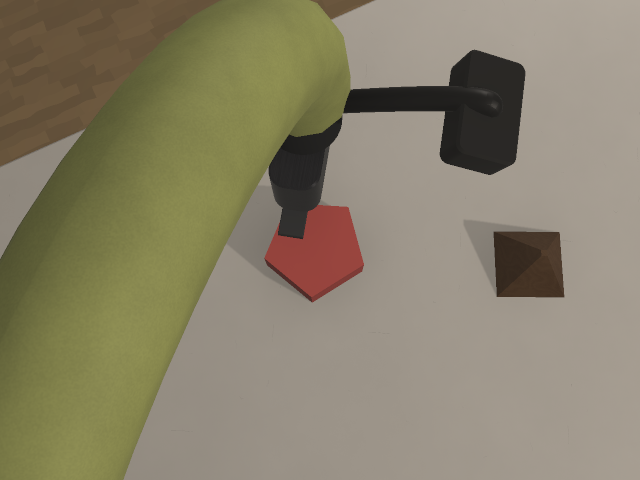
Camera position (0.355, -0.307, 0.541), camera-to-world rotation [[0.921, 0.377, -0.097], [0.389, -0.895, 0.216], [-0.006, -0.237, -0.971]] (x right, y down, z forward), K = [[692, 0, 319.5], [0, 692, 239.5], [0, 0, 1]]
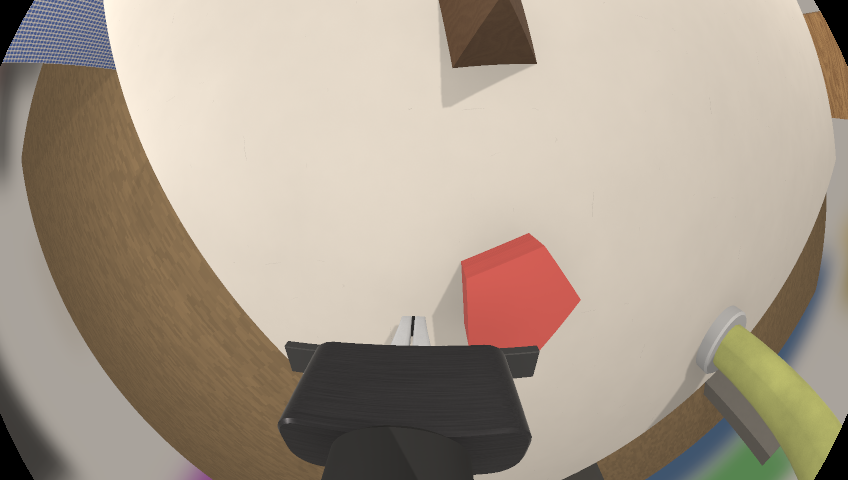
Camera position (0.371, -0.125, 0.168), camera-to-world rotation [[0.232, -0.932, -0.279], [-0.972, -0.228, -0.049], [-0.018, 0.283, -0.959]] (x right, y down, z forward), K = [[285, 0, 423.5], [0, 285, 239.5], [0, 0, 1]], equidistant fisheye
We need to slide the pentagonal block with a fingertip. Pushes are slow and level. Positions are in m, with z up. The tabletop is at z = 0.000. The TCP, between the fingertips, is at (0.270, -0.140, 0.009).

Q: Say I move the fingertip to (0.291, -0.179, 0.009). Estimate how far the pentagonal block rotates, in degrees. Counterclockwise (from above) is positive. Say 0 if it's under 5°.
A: 0

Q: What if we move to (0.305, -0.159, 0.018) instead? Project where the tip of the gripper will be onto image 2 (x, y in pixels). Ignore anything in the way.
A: (458, 285)

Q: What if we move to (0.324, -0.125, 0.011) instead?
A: (409, 237)

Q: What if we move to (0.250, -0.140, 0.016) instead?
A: (406, 349)

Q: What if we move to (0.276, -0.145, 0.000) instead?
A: (424, 307)
